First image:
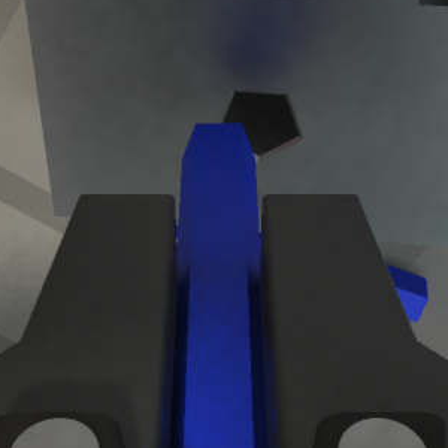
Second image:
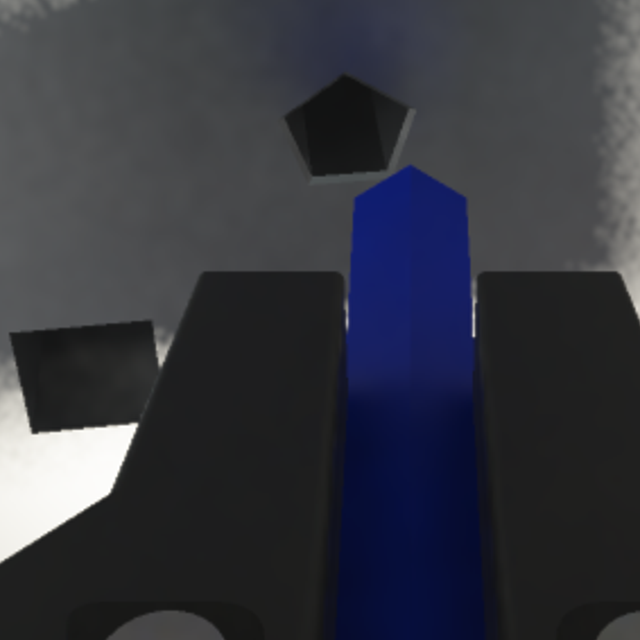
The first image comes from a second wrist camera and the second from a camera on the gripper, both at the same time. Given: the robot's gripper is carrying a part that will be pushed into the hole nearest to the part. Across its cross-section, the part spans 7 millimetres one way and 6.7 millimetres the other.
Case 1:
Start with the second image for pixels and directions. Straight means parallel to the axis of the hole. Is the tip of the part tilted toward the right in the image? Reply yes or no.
yes
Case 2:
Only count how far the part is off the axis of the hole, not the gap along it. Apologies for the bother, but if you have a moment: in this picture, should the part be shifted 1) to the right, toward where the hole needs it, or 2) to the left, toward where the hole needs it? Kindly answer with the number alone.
2
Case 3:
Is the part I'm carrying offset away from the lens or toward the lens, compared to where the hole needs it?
It's offset away from the lens.
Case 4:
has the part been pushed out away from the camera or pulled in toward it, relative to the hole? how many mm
pushed out away from the camera, 2.1 mm
